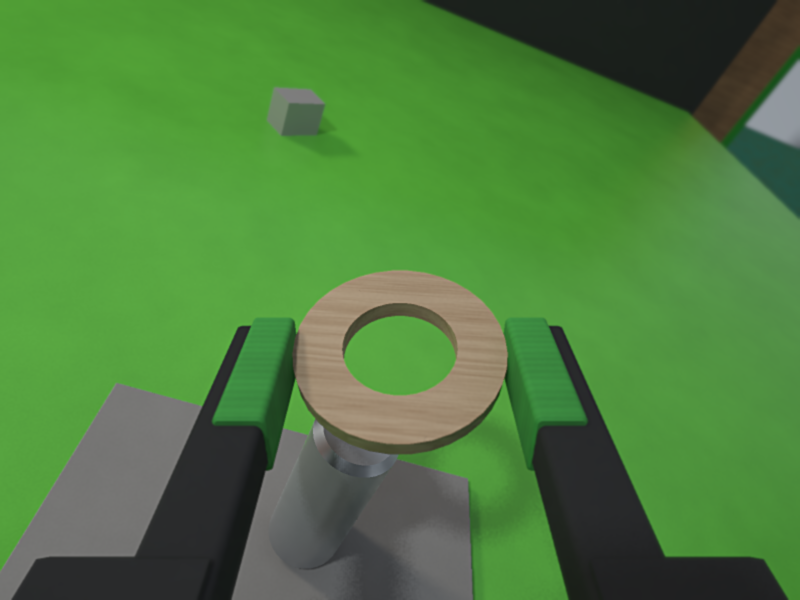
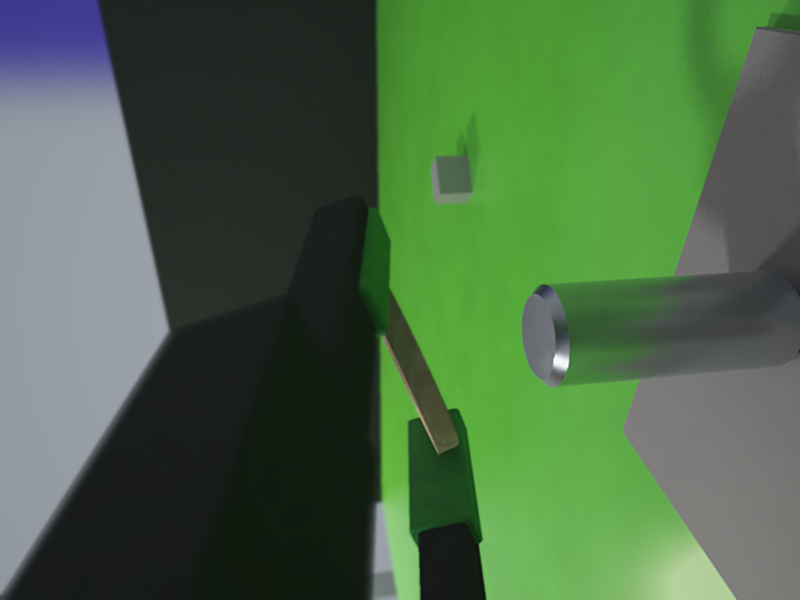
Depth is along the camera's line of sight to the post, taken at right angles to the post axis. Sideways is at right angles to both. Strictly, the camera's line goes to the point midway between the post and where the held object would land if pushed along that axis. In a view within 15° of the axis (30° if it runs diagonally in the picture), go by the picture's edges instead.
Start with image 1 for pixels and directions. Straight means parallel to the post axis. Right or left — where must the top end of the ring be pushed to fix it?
It must be pushed to the right.
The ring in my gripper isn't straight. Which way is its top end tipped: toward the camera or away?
Toward the camera.
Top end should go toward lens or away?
away
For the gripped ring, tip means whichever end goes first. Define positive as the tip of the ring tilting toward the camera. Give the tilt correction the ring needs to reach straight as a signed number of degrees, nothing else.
14
